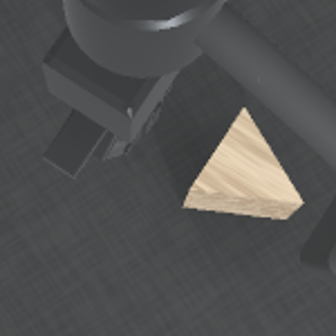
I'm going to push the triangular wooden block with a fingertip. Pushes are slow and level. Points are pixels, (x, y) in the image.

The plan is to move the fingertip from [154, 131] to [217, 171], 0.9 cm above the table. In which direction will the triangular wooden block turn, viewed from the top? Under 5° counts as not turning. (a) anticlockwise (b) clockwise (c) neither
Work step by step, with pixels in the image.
In the image, it goes mostly right.
The center of mass is at [239, 176]. Projected to the push's height, it's at [235, 182].
The push's line passes through the center of mass.
Pushing right, through the center of mass, slides it with almost no turn.
Answer: c
